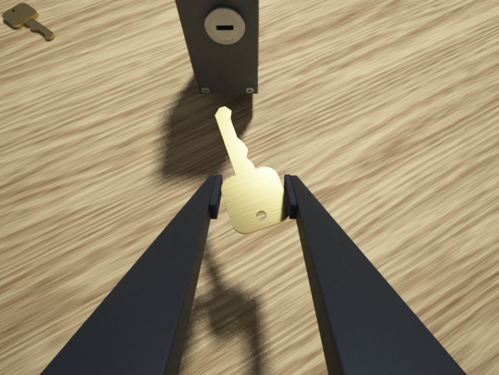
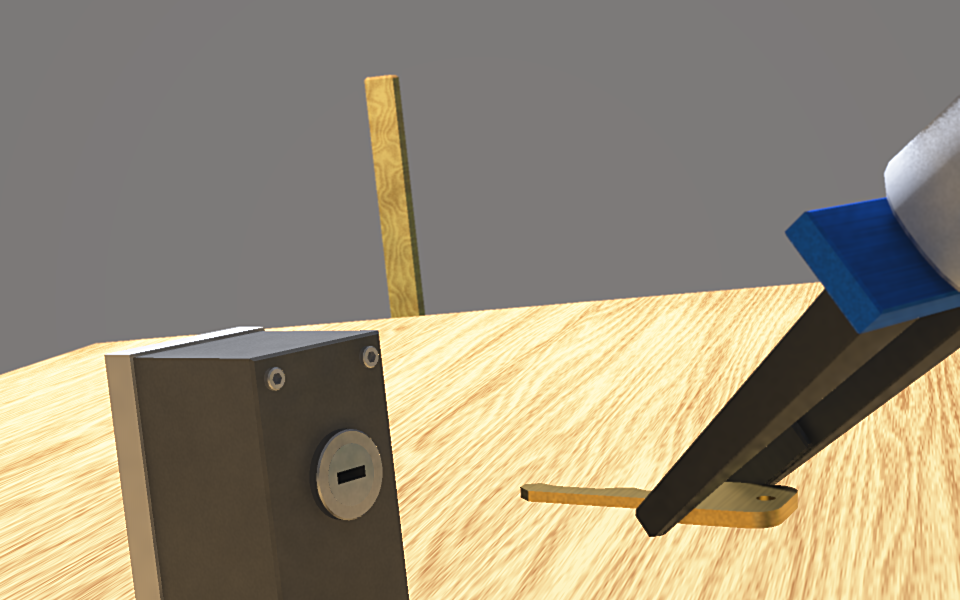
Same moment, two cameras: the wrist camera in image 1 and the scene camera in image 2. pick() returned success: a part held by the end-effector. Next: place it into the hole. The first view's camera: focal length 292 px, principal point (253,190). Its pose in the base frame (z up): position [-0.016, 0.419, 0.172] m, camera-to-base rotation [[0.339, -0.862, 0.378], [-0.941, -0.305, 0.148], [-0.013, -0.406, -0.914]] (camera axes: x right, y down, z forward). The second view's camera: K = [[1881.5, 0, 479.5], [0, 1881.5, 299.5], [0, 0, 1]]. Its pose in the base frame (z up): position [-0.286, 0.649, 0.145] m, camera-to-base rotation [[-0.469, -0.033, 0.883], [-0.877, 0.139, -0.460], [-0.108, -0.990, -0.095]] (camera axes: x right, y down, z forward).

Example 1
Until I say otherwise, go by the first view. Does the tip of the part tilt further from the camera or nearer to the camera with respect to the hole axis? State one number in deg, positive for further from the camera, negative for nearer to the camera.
-2
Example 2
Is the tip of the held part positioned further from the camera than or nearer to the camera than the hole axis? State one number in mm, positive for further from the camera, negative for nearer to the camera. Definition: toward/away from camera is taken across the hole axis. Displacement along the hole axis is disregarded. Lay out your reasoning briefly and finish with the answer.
The first view: tip at (222,108), hole at (224,27)
The second view: tip at (522,490), hole at (351,474)
Let g be the gap along the axis, d the offset away from the first view's camera, and s the offset to the right in the first view
s ≈ 1.0 mm
In the first view it looks 32.1 mm out along the axis: 0.61 g + 0.8 d = 32.1
In the second view it looks 1.0 mm across the axis (down is positive): 0.99 d - 0.11 s = 1.0
Solving: g = 51.2 mm, d = 1.1 mm
Answer: 1.1
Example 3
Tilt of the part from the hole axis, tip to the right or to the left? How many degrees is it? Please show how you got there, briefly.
Tip at (222,108)
50 mm back along its center line: (258,210)
If it were straight, that would be at (216,213)
The difference has a component of 42.4 px to the right
At about 2.55 px/mm, that's 42.4 / 2.55 = 16.6 mm
Its rear end leans asin(16.6 / 50) = 19° that way, so its tip points to the left
Answer: 19° left
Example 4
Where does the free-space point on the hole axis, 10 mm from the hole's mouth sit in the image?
(224,41)
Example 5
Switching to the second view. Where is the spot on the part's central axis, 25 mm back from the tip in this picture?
(634,497)
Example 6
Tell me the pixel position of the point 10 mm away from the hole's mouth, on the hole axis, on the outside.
(381,476)
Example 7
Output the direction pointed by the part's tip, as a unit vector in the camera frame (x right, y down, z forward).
[-0.92, -0.02, 0.39]
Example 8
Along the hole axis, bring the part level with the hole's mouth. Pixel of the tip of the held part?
(354,479)
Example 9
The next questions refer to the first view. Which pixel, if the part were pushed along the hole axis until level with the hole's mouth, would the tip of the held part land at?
(226,29)
